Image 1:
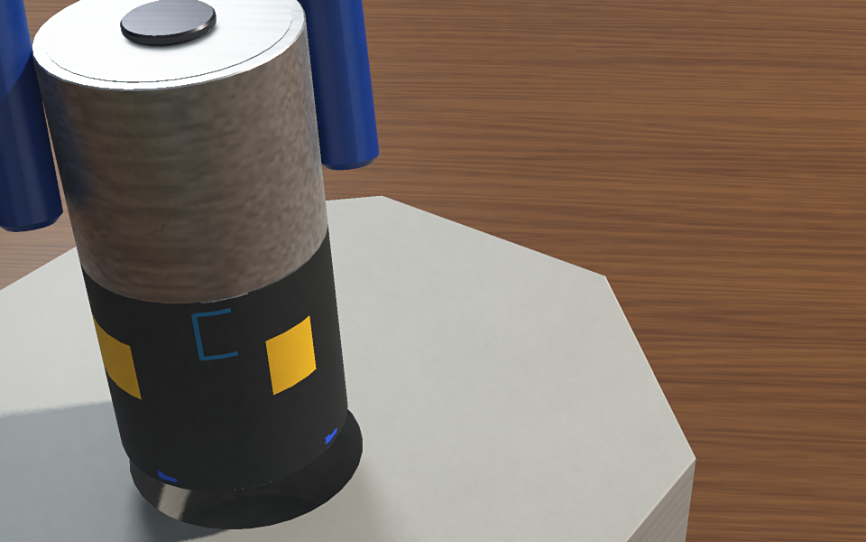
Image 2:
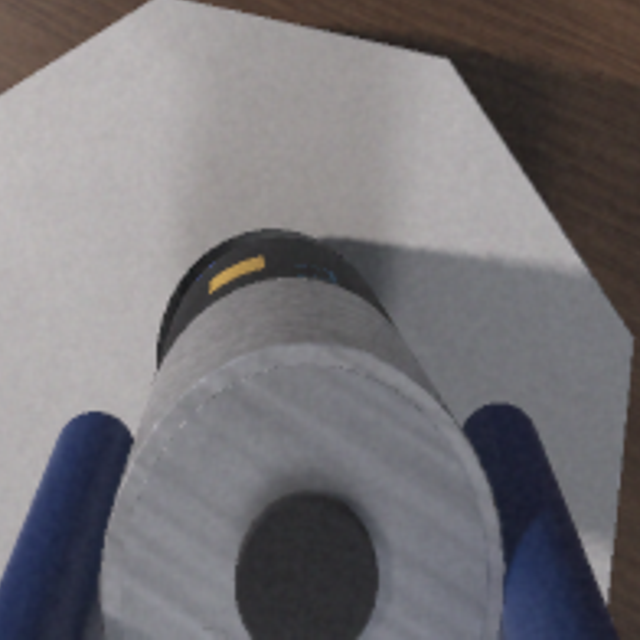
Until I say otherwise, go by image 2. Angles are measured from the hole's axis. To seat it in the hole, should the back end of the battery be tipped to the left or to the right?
left
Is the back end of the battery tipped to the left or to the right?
right
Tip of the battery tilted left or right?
Left
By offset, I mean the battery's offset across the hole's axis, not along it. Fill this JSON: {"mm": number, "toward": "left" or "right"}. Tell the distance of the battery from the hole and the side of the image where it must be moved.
{"mm": 1.4, "toward": "left"}
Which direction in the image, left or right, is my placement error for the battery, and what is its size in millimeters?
Right, 1.4 mm
